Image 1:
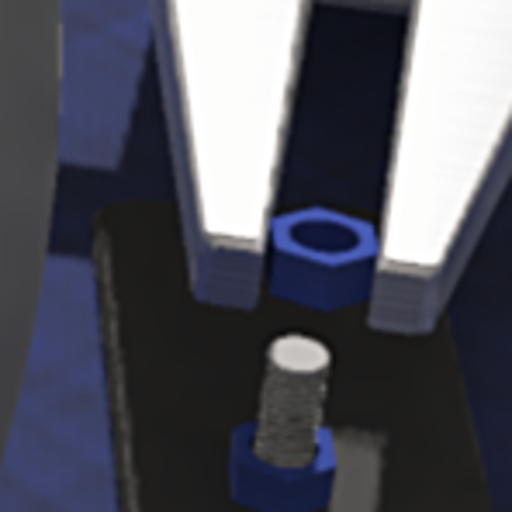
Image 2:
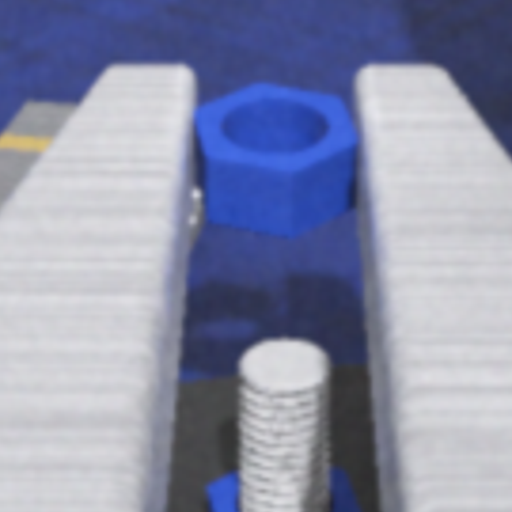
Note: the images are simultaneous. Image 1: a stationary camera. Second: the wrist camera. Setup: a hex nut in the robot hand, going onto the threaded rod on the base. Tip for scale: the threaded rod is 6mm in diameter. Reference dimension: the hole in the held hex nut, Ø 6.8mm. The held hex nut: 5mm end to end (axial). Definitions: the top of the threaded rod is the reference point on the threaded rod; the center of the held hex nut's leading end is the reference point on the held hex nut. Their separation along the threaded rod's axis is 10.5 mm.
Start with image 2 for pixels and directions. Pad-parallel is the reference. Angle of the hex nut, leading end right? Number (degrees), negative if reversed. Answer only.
0
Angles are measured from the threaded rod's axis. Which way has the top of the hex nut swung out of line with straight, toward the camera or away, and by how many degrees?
Toward the camera, 6°
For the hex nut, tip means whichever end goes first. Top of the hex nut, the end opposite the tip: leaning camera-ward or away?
Camera-ward
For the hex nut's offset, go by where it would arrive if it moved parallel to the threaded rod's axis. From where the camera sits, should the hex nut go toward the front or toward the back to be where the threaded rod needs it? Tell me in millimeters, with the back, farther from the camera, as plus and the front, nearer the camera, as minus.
-3 mm
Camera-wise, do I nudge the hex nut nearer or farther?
nearer
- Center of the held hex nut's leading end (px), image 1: [317, 284]
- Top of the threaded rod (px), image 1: [298, 354]
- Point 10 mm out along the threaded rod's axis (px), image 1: [311, 267]
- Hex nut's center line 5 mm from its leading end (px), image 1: [324, 237]
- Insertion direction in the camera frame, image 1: [-0.08, 0.79, 0.60]
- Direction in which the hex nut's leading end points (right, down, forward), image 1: [-0.09, 0.85, 0.52]
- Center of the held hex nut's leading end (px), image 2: [274, 194]
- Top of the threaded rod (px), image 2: [285, 362]
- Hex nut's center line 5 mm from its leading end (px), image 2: [274, 127]
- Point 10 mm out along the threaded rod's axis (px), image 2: [286, 226]
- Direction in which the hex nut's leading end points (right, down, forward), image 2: [-0.01, 0.85, 0.52]
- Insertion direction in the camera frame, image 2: [-0.01, 0.90, 0.43]
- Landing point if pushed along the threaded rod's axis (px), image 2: [273, 334]
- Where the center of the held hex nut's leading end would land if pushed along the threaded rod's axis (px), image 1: [303, 375]
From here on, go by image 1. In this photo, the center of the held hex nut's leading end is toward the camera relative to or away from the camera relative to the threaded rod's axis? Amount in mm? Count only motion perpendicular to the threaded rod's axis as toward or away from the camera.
3 mm toward
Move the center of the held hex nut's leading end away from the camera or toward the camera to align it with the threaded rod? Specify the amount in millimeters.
3 mm away
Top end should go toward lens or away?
toward
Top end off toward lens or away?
away
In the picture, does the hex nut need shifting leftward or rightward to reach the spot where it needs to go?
It needs shifting leftward.
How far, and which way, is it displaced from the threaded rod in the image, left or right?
1 mm right
